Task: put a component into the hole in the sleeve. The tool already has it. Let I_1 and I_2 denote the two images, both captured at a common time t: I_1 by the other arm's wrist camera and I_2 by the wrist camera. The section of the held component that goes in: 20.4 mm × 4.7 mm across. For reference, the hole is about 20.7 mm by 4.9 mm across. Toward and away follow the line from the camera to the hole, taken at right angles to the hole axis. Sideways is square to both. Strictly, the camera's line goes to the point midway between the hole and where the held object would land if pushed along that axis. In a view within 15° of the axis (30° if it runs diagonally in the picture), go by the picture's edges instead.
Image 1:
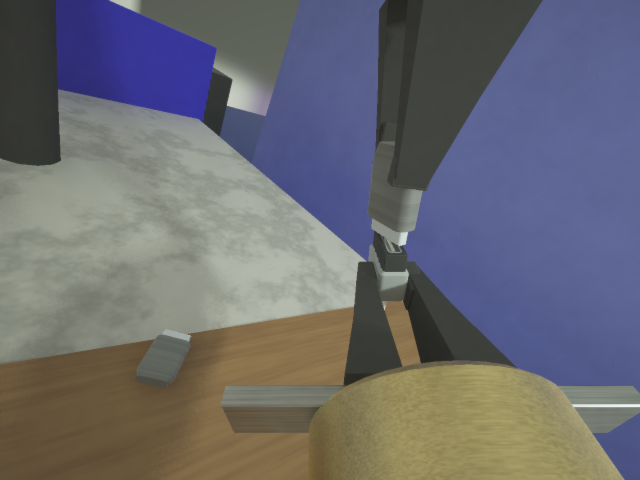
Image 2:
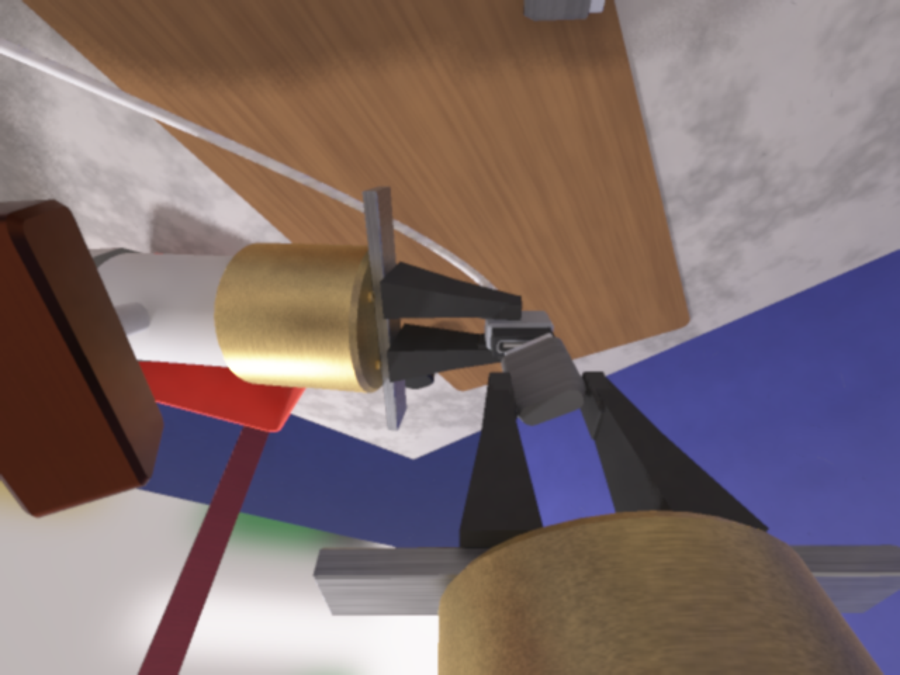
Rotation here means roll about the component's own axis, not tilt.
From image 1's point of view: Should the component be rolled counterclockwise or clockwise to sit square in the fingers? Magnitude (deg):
Clockwise, 26°
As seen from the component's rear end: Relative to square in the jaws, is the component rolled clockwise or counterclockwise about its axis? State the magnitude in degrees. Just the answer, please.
Counterclockwise, 26°
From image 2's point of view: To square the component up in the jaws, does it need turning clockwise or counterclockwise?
Clockwise
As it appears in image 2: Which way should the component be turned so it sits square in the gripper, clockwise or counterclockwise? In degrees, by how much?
Clockwise, 26°
